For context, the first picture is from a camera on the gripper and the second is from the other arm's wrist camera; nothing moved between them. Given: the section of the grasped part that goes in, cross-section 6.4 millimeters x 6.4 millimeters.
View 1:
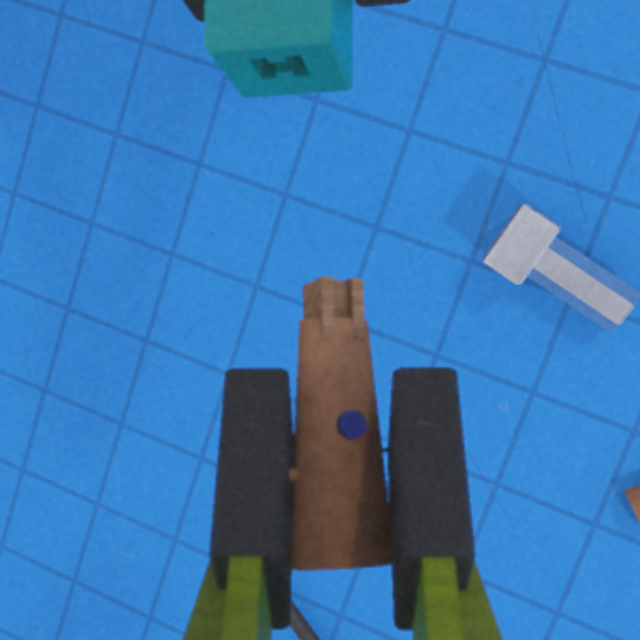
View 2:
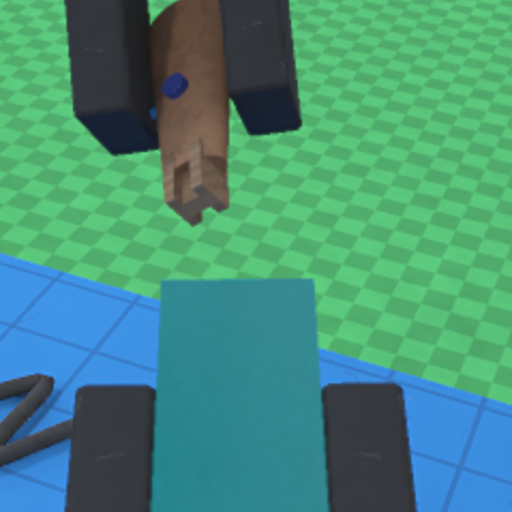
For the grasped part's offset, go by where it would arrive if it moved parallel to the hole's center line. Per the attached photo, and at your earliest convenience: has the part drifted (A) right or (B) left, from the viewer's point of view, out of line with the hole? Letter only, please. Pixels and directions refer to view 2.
B

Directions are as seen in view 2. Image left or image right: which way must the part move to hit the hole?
Image right

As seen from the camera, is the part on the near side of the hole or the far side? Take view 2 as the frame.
far

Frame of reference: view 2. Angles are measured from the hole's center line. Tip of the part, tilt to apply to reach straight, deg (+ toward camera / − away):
2°

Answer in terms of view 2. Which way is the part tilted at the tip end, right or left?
Right
